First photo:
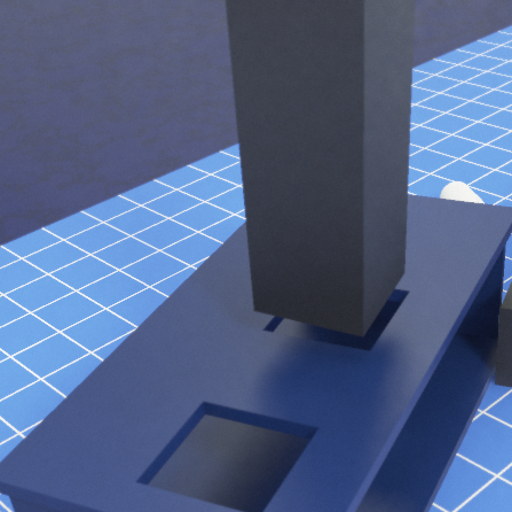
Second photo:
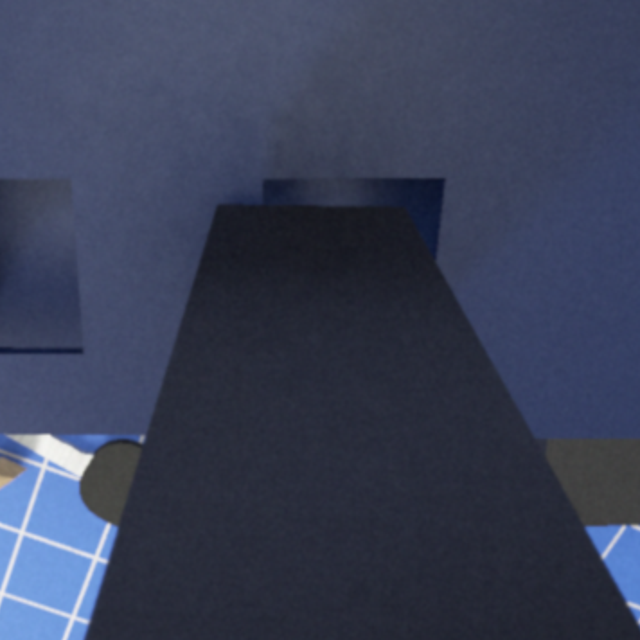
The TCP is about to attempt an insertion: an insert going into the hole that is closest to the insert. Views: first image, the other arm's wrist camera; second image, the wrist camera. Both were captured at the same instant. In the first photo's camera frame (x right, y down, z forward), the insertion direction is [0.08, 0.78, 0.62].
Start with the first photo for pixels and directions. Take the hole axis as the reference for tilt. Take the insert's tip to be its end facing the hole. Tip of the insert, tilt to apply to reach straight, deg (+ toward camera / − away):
4°

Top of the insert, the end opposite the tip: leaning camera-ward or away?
Camera-ward

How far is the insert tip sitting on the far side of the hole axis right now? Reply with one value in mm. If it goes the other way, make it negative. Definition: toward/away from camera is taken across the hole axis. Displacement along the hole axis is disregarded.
-9

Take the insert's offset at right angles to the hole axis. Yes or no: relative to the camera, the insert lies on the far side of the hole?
No

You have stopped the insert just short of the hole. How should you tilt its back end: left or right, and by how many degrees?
Left, 2°

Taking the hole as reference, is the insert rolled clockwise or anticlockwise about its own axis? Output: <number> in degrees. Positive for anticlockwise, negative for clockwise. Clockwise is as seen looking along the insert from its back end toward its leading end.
0

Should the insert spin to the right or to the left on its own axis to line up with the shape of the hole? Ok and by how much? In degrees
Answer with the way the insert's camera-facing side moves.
0 deg

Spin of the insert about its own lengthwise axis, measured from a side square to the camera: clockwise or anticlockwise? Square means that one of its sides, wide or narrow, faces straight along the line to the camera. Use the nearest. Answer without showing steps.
Clockwise

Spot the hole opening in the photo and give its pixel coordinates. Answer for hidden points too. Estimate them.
[337, 310]

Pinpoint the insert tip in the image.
[330, 291]

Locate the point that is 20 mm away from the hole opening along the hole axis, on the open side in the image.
[334, 250]

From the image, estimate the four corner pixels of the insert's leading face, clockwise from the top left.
[302, 251], [404, 273], [363, 336], [254, 311]

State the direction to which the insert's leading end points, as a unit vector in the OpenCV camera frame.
[0.05, 0.74, 0.67]

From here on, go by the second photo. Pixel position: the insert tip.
[305, 297]

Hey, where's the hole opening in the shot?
[347, 270]

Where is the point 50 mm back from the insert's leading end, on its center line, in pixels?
[312, 406]

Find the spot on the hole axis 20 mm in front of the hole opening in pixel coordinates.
[360, 295]

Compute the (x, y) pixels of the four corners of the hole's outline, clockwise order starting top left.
[263, 178], [445, 178], [425, 355], [258, 354]

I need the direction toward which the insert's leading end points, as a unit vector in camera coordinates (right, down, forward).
[0.08, -0.51, 0.85]

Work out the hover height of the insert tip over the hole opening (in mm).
12 mm

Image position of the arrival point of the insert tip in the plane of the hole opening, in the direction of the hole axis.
[300, 282]

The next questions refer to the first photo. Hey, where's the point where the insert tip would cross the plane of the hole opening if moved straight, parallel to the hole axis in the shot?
[333, 327]

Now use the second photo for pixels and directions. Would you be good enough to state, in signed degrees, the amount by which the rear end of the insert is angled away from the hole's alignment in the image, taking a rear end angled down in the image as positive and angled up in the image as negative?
+3°

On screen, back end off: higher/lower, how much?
Lower, 3°

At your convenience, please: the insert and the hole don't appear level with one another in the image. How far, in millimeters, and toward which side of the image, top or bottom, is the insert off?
Toward the bottom, 2 mm

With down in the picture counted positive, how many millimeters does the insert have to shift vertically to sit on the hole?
-2 mm
